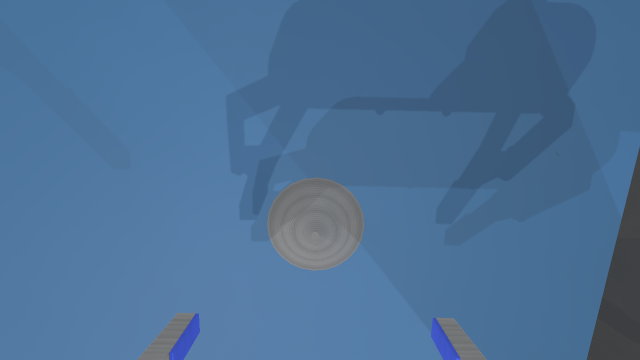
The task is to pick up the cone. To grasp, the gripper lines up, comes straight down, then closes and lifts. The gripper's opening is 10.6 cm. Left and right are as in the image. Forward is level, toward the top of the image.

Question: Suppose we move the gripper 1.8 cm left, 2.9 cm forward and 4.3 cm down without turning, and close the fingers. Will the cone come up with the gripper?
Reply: No

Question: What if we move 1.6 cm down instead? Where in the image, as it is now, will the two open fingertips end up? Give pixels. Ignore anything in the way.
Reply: (212, 301) and (419, 305)

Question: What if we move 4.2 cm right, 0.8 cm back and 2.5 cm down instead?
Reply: (295, 305) and (490, 309)

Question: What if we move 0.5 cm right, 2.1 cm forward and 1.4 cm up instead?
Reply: (194, 296) and (460, 301)

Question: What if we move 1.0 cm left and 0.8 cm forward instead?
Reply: (177, 306) and (411, 311)

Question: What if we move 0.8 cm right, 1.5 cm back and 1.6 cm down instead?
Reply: (230, 329) and (434, 332)

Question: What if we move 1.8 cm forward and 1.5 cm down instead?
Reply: (209, 269) and (422, 274)
